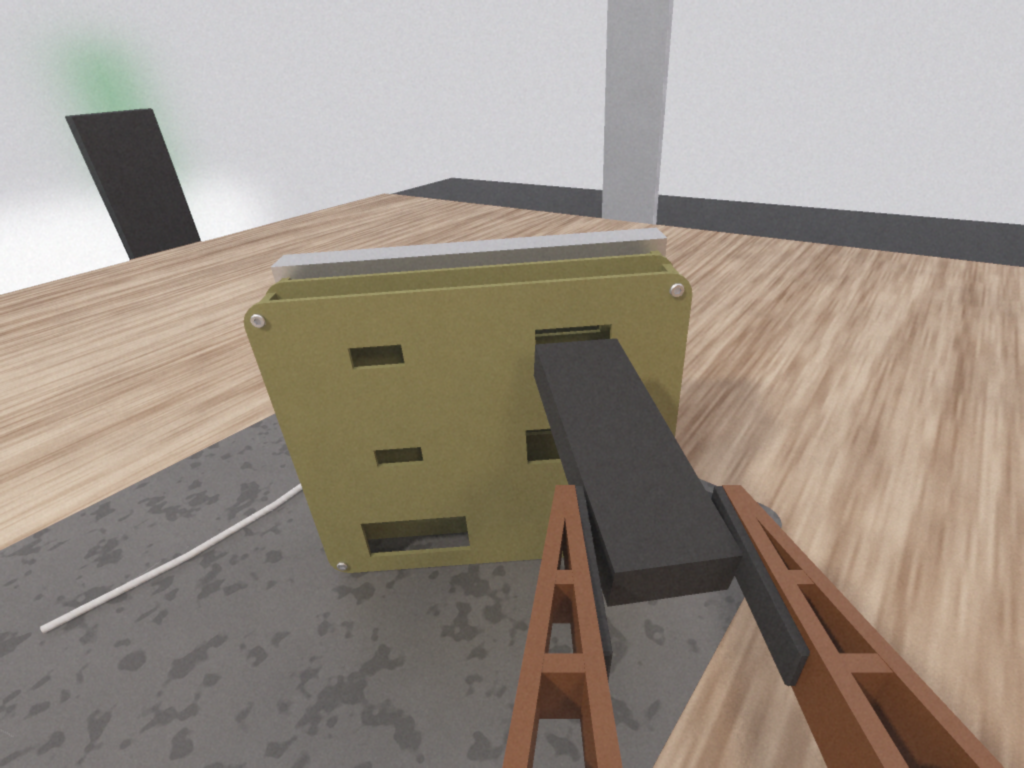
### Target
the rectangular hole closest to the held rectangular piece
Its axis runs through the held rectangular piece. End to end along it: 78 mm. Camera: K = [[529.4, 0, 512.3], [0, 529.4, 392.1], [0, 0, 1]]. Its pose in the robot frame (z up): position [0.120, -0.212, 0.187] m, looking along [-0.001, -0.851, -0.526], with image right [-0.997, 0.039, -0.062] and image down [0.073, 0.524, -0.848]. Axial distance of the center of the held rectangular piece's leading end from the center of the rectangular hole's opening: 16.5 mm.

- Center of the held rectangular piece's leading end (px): (574,357)
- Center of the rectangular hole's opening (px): (573,342)
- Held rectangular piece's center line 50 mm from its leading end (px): (627,476)
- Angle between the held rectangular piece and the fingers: 12 degrees
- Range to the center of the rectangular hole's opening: 18.0 cm
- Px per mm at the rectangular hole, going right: 3.0
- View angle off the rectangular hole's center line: 28 degrees
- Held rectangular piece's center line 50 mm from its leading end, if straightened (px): (605,460)
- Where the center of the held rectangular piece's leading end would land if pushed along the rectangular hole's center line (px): (567,334)

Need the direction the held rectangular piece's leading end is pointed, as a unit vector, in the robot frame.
[0.11, -0.99, 0.11]

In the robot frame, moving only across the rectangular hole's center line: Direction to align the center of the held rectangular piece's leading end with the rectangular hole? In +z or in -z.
-z

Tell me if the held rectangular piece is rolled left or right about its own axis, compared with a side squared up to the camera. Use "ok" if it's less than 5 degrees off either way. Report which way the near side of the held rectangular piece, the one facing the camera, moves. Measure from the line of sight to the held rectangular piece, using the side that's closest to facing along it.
Right

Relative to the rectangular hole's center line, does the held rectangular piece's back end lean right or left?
Right

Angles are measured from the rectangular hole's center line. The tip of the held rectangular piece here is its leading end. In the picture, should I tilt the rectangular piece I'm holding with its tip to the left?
No

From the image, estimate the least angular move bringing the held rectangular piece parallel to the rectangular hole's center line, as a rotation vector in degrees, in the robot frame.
[7, 0, -6]

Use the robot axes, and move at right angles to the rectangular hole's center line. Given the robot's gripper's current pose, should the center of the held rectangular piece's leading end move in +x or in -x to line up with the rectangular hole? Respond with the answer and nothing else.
-x

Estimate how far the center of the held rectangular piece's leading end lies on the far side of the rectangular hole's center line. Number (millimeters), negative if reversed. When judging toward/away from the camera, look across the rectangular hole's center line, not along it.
-3.7

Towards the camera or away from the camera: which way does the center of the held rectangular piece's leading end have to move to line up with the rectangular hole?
Away

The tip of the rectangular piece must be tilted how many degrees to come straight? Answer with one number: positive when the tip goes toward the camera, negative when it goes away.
-8°

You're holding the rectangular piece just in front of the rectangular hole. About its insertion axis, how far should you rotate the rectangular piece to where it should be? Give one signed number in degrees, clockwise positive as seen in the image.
-4°

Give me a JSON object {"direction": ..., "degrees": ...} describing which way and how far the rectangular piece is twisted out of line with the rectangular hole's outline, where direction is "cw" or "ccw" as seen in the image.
{"direction": "cw", "degrees": 4}
